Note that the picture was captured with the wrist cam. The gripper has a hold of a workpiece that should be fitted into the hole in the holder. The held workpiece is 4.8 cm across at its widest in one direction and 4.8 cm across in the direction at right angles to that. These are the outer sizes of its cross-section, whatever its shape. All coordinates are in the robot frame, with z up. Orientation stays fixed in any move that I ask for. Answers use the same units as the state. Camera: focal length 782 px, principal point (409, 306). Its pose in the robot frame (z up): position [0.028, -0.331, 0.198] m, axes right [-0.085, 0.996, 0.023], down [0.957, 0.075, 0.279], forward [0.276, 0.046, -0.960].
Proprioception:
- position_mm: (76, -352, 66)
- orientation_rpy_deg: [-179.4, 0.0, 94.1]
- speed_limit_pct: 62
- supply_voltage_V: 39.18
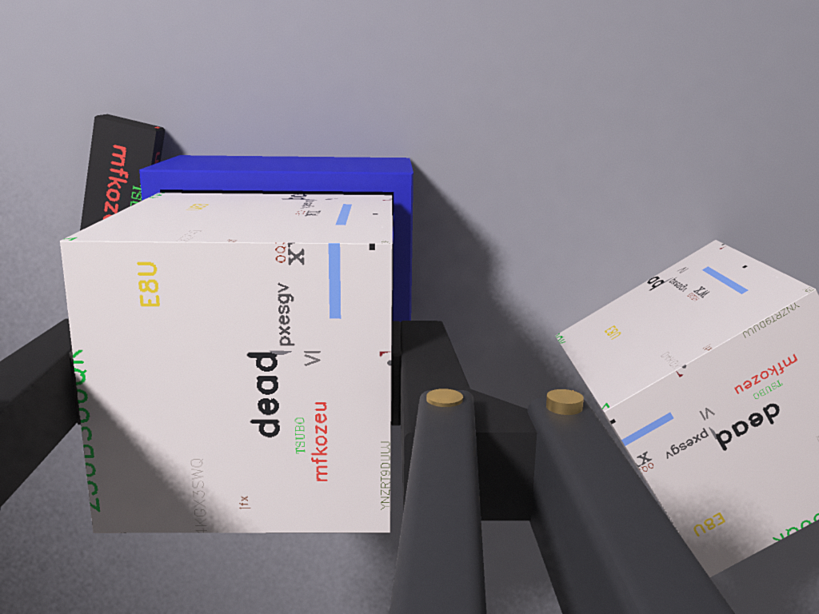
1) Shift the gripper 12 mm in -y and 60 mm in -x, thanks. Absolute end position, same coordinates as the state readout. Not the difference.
(16, -364, 66)
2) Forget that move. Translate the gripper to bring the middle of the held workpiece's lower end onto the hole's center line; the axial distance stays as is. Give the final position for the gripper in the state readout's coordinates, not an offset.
(76, -352, 66)
